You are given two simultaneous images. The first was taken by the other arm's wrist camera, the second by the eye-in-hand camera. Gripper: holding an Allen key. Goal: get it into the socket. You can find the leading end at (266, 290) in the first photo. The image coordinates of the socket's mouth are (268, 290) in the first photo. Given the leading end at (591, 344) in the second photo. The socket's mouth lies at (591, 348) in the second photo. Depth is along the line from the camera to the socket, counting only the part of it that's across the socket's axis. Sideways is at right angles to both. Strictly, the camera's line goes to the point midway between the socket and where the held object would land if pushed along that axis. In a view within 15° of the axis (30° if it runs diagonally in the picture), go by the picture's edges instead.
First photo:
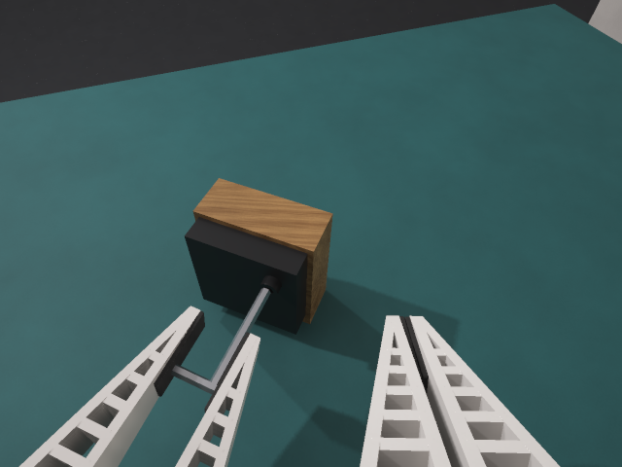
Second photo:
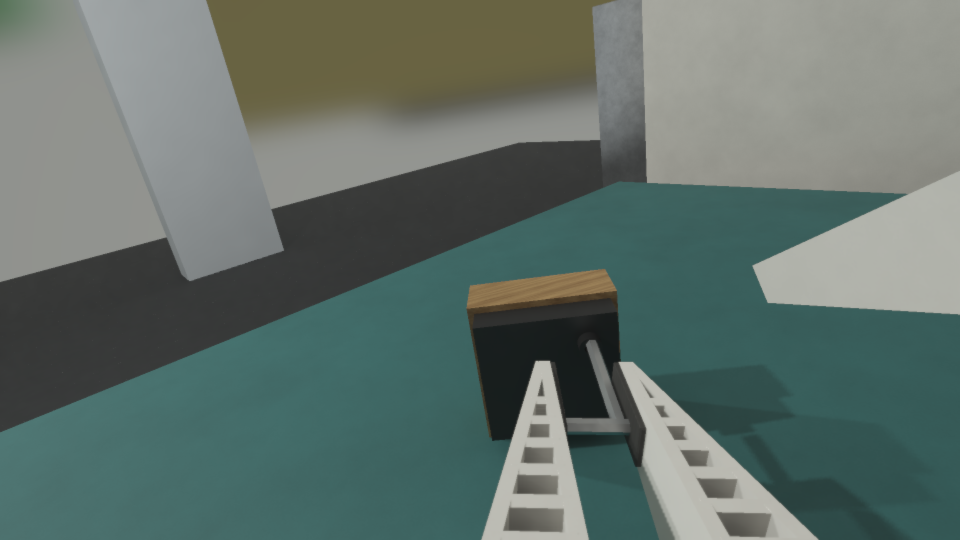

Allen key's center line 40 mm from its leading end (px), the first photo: (218, 376)
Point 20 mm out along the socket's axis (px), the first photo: (246, 330)
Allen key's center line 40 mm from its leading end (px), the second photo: (616, 416)
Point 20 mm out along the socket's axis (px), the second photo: (601, 380)
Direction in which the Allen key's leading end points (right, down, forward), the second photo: [0.04, -0.36, 0.93]
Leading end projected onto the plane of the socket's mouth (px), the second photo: (590, 341)
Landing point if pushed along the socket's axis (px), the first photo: (268, 286)
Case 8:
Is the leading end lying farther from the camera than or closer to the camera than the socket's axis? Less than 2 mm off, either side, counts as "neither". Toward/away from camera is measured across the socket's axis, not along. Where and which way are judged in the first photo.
Closer
